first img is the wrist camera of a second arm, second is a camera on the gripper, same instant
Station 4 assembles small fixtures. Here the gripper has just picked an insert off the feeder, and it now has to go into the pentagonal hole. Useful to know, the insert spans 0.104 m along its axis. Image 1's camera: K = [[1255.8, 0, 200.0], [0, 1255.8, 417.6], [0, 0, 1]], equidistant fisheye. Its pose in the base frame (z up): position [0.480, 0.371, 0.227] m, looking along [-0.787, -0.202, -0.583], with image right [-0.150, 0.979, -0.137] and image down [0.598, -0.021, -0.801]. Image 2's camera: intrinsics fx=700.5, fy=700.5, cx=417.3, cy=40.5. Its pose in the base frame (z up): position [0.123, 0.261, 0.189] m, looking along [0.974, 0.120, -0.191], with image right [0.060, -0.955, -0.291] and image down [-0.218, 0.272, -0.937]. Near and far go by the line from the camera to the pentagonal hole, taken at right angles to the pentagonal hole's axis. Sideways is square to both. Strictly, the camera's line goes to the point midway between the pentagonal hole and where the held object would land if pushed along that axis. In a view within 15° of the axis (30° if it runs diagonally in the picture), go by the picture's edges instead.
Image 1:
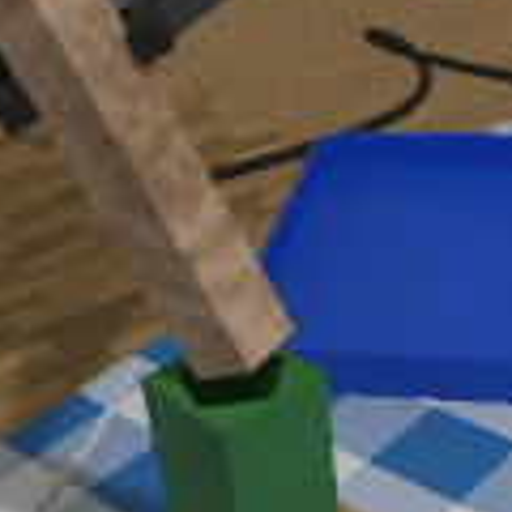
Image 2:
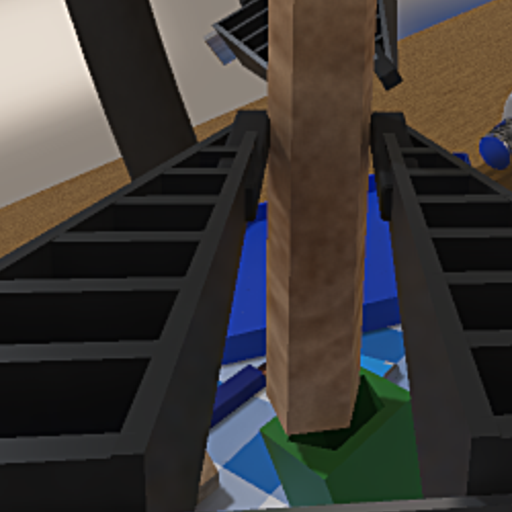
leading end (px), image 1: (244, 347)
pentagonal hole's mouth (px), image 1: (231, 375)
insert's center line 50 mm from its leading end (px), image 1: (127, 144)
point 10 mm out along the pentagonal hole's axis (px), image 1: (225, 335)
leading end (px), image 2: (314, 399)
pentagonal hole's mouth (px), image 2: (336, 411)
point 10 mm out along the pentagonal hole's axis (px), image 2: (322, 376)
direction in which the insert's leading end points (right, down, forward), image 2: [-0.06, 0.97, 0.25]
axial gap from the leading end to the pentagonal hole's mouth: 6 mm
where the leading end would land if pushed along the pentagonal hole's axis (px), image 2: (322, 420)
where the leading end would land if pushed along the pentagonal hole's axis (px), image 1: (247, 370)

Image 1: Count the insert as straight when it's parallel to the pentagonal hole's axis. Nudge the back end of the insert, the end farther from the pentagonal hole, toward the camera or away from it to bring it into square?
Toward the camera

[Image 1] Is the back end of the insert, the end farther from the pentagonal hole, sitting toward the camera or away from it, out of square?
Away from it

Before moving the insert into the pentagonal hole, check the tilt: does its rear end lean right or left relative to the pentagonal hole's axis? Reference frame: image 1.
left

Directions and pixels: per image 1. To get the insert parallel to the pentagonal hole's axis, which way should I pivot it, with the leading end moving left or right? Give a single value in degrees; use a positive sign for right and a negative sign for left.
-19.6

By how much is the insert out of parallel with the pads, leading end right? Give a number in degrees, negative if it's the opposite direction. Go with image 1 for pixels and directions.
0.0

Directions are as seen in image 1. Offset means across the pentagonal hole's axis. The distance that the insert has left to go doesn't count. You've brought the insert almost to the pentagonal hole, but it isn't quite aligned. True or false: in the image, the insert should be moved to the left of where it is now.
True

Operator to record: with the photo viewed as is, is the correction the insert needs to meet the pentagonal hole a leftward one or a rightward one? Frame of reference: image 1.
Leftward

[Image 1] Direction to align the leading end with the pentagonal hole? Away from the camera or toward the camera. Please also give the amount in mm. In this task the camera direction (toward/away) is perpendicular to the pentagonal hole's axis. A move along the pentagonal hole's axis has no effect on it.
toward, 1 mm
